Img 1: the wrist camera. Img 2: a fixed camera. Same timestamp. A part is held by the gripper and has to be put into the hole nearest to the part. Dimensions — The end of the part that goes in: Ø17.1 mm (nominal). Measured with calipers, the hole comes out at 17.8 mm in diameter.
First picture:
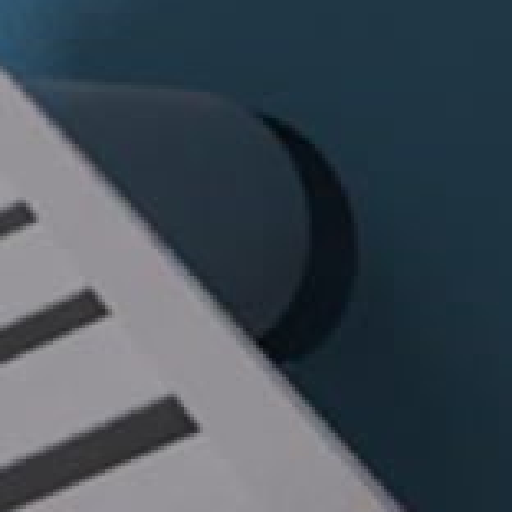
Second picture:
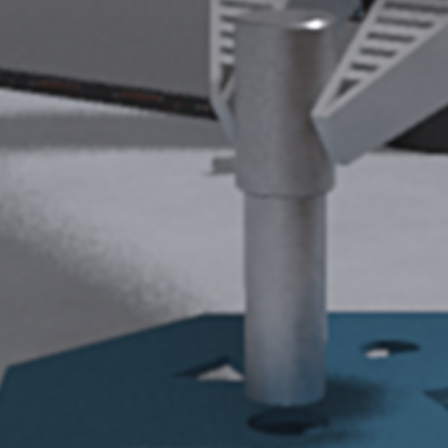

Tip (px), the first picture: [191, 218]
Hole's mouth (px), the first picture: [240, 236]
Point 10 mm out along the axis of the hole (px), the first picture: [196, 244]
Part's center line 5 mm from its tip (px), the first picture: [167, 221]
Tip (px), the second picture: [285, 392]
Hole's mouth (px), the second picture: [288, 422]
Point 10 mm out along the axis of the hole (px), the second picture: [288, 377]
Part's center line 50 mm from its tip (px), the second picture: [285, 157]
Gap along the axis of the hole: 7.3 mm
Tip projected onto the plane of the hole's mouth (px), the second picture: [285, 424]
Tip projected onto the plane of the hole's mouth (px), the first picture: [223, 214]

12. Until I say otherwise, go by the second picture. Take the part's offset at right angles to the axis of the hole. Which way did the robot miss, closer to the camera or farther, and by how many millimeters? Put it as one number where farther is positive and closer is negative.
-1.8 mm

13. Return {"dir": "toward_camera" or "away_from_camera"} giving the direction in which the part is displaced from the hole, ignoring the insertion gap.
{"dir": "toward_camera"}

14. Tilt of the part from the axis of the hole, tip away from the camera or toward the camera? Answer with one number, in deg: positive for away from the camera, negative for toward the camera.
0

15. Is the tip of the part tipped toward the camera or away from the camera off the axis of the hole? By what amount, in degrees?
0°
